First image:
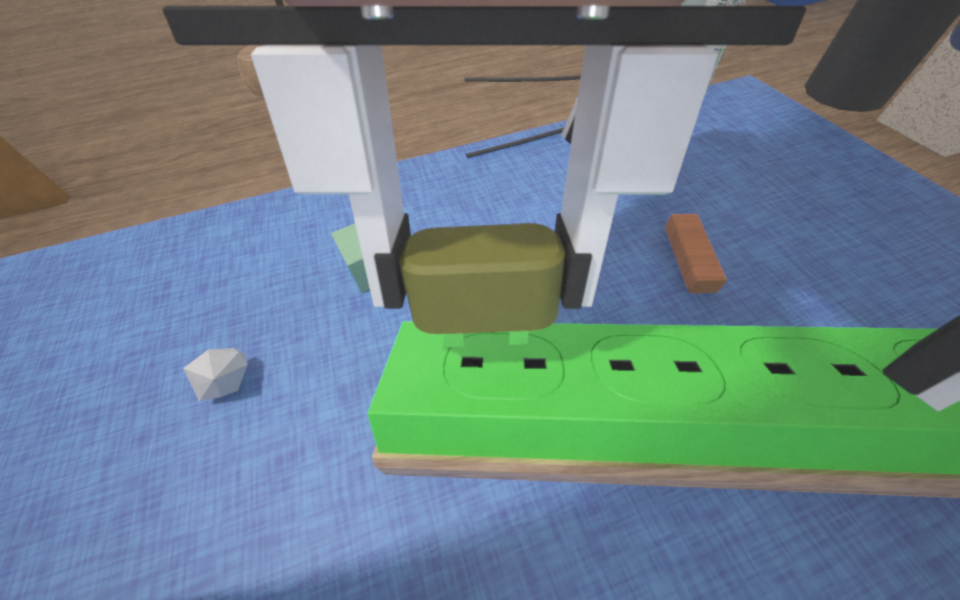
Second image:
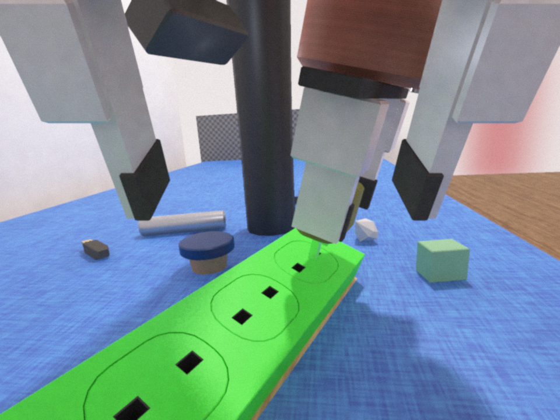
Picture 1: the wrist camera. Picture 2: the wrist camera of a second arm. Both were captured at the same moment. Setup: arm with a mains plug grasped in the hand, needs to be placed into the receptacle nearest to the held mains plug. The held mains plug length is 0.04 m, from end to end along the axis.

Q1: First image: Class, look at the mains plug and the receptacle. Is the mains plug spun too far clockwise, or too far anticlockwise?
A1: anticlockwise
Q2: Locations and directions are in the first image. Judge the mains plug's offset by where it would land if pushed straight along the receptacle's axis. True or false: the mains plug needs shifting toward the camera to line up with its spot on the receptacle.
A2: True
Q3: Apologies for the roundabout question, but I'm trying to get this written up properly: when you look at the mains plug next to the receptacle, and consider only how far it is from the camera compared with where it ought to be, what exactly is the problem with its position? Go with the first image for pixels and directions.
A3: It's too far from the camera
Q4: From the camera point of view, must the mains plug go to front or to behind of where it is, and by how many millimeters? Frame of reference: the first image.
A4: To front, 3.6 mm
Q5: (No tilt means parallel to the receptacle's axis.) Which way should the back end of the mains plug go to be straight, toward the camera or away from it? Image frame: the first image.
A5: Away from the camera, by 6.2°.
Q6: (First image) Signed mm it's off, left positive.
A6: 5.8 mm
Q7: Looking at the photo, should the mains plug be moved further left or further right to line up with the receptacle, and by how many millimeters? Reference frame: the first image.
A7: Further right, 5.8 mm
